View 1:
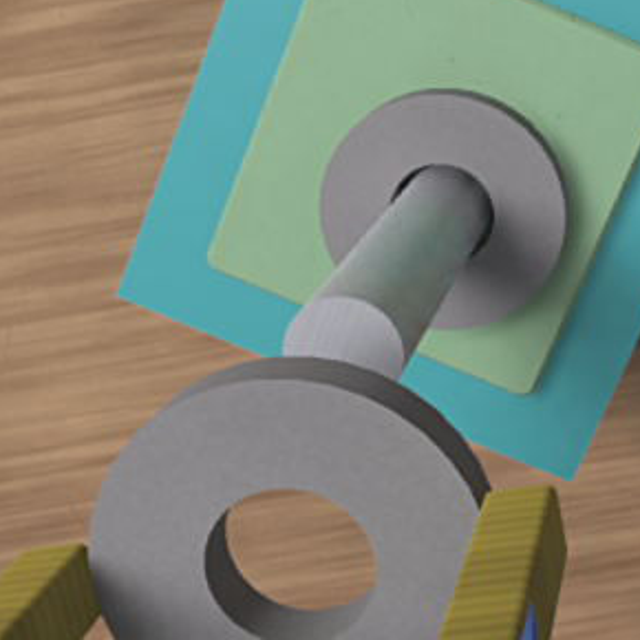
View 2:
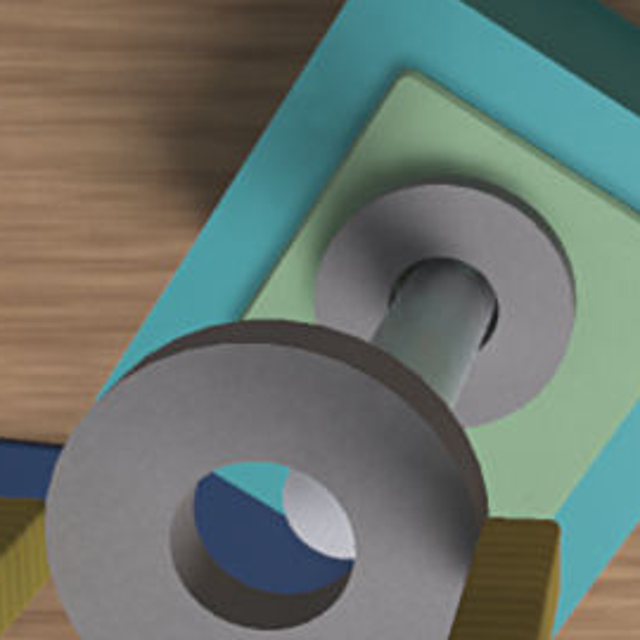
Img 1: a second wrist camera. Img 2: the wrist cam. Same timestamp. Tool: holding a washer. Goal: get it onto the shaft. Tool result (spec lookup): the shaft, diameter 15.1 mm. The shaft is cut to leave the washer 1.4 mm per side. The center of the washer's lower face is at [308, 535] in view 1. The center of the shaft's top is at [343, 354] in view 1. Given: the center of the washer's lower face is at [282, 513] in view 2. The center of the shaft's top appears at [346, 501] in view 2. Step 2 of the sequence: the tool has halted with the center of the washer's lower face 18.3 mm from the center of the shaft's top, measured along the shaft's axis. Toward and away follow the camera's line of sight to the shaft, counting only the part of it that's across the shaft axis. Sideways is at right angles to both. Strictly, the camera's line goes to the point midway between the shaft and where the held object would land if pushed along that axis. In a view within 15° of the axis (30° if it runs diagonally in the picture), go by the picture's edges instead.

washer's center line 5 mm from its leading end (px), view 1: [290, 568]
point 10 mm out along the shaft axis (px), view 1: [312, 396]
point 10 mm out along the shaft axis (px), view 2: [316, 559]
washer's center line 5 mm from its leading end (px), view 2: [262, 547]
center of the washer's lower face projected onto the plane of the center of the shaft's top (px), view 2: [341, 411]
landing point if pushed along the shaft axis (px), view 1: [363, 439]

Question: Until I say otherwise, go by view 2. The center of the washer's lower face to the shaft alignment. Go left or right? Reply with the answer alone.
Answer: right

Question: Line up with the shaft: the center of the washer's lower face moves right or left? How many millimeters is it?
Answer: right, 5.5 mm

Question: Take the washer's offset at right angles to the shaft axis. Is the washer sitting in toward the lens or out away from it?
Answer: in

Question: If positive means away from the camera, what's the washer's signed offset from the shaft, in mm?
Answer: -10.2 mm
